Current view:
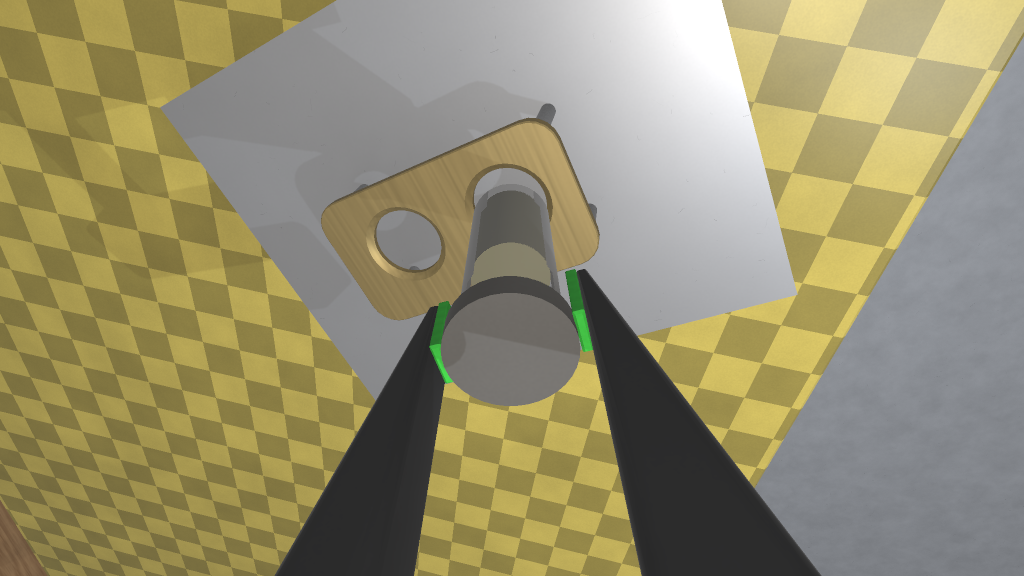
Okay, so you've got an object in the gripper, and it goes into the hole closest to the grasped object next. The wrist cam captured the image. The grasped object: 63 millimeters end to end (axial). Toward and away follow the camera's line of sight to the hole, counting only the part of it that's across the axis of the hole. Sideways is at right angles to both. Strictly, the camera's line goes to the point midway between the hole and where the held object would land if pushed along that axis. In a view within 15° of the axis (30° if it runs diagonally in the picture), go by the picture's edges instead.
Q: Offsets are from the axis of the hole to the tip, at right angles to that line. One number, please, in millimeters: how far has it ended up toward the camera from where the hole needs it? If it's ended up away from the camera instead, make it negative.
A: +3.1 mm

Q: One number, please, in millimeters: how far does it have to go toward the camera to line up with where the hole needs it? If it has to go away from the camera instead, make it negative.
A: -3.1 mm

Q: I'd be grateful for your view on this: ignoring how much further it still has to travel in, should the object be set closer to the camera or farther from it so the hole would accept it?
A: farther

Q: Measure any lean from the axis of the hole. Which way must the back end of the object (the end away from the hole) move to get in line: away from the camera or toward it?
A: Away from the camera

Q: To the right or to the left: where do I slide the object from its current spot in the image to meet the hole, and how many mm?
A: To the left, 2.1 mm

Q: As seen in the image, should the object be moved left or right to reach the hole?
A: Left

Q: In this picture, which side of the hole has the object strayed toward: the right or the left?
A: It has strayed toward the right.

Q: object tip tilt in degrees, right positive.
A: -8
